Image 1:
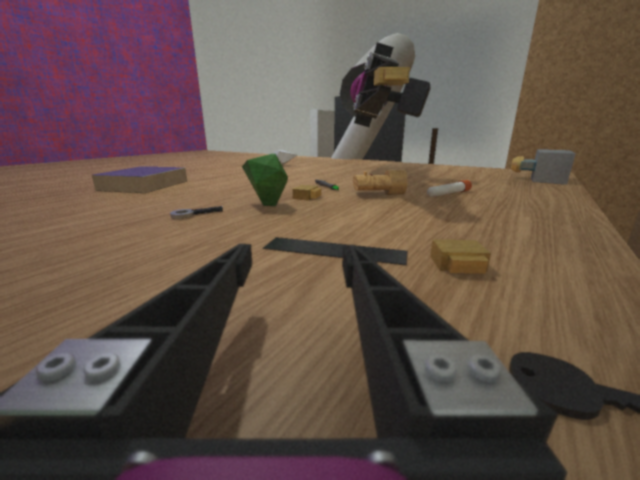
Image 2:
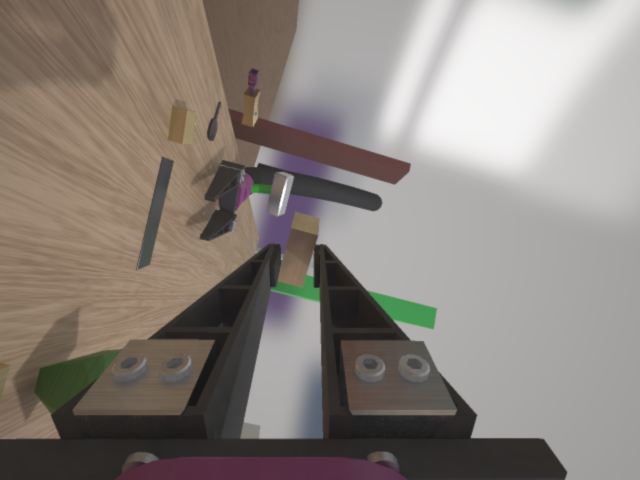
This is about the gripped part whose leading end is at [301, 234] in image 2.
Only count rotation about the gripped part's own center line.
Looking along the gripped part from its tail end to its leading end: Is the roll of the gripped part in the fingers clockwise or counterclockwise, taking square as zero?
Clockwise
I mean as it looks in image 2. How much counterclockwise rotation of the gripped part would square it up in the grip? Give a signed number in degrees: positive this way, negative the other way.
15
